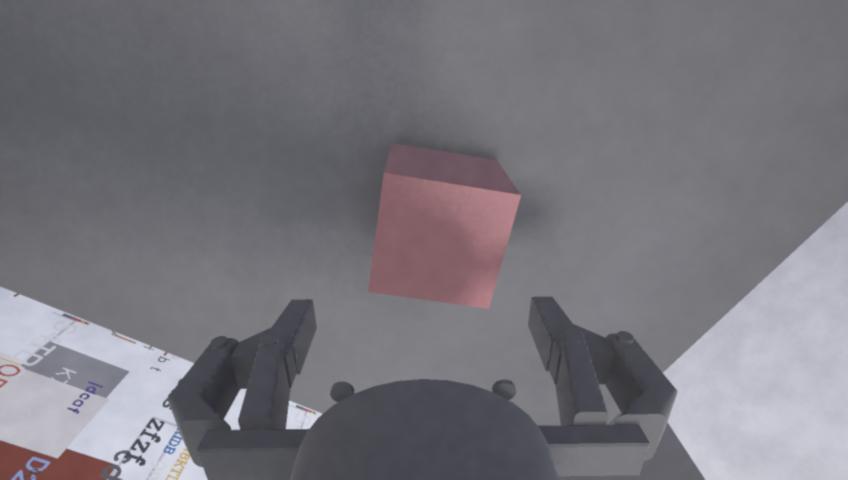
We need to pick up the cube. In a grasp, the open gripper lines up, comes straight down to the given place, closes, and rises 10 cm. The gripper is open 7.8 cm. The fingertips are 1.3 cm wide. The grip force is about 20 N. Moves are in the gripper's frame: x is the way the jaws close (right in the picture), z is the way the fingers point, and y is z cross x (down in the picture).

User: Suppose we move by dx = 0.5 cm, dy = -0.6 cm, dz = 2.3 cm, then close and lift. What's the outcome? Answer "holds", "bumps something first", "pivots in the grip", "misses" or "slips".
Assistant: misses

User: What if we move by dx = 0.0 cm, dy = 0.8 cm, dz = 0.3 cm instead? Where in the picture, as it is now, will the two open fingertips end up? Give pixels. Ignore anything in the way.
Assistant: (319, 327) and (525, 325)

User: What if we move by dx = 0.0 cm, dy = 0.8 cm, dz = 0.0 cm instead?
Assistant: (317, 332) and (527, 329)

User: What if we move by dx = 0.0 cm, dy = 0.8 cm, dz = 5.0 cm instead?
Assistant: (341, 265) and (502, 264)

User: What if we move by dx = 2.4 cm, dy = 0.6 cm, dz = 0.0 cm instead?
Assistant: (383, 327) and (593, 324)

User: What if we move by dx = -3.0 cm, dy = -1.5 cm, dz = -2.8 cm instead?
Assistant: (180, 329) and (454, 325)

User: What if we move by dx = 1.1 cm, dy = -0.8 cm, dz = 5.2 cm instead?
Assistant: (361, 234) and (527, 232)

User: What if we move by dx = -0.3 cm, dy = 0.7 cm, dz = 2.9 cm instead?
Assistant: (325, 287) and (504, 285)

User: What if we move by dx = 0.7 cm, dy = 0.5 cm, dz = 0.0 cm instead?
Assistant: (336, 324) and (547, 321)
